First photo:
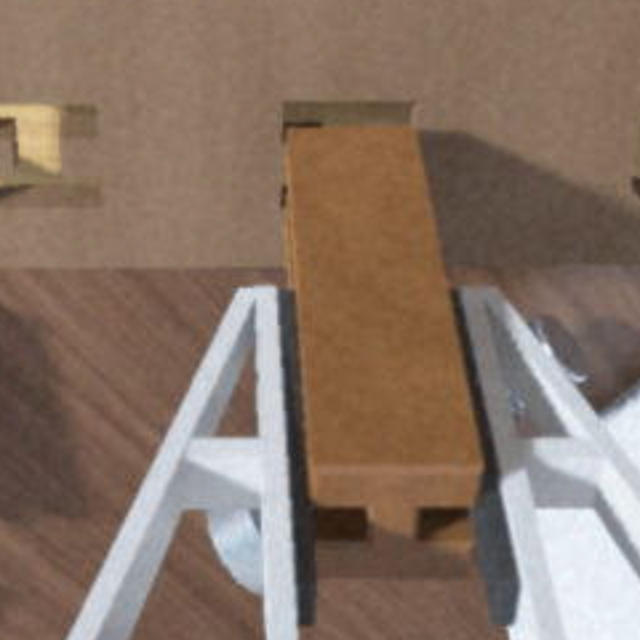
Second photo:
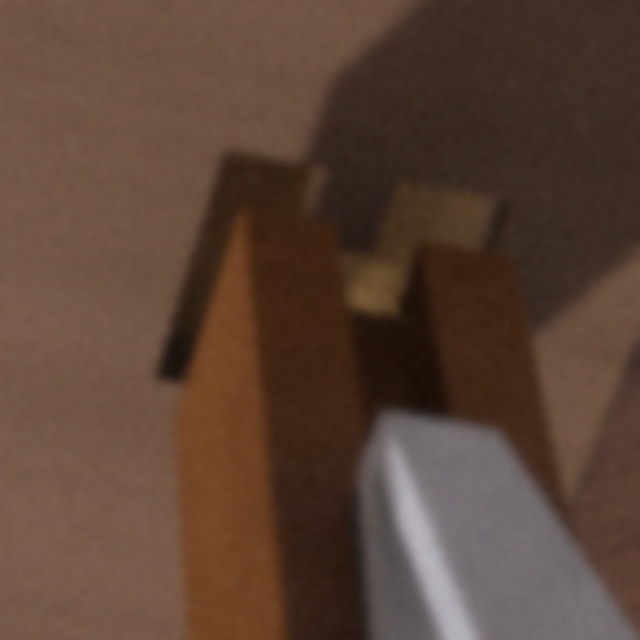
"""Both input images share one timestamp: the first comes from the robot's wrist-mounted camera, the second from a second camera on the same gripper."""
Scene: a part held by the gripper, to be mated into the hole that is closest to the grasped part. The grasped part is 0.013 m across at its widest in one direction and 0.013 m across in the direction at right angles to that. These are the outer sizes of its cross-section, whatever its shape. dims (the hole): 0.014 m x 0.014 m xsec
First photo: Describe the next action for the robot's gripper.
It's lined up and straight, so guide it straight in.
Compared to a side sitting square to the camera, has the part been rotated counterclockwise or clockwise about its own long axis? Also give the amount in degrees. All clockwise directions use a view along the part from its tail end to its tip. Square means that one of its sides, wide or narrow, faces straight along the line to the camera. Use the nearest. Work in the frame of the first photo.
8.1 degrees clockwise
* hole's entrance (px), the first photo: x=348, y=155
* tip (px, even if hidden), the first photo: x=348, y=175
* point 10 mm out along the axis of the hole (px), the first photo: x=356, y=215
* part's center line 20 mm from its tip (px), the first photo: x=365, y=307
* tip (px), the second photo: x=339, y=334
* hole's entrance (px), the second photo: x=328, y=292
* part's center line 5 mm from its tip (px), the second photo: x=348, y=400
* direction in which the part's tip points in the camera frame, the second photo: [0.02, -0.53, 0.85]
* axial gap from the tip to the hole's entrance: 2.9 mm
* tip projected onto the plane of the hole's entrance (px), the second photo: x=334, y=297
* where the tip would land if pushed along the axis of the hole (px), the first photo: x=345, y=158
